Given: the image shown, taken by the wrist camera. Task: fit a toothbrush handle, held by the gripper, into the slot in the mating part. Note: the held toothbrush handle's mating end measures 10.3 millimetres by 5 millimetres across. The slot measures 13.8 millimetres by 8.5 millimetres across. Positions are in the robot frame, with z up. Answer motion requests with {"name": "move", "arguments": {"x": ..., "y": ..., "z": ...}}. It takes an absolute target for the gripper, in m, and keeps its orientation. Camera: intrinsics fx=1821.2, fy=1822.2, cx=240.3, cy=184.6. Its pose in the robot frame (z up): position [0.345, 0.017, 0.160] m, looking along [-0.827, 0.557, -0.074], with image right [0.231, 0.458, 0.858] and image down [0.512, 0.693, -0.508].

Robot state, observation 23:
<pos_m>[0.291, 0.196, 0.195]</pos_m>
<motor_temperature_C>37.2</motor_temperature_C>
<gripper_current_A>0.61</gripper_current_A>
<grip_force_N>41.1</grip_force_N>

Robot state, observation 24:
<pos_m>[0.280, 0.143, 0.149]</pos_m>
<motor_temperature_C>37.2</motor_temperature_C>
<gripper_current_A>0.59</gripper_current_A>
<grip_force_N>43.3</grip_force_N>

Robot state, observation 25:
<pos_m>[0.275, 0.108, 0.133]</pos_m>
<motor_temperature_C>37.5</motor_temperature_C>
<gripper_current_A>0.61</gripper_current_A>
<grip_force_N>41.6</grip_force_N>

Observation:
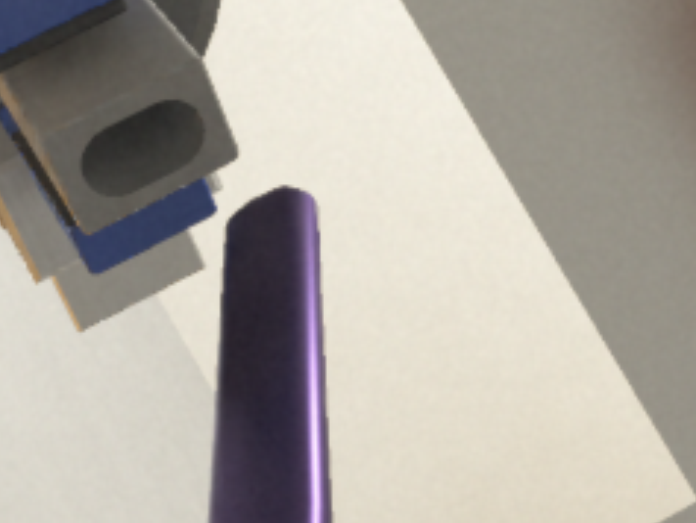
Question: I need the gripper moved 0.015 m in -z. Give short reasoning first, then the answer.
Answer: Now at [0.275, 0.108, 0.133]
Move by [0.000, 0.000, -0.015]
x: 0.275 + 0.000 = 0.275
y: 0.108 + 0.000 = 0.108
z: 0.133 - 0.015 = 0.118
Final answer: {"name": "move", "arguments": {"x": 0.275, "y": 0.108, "z": 0.118}}
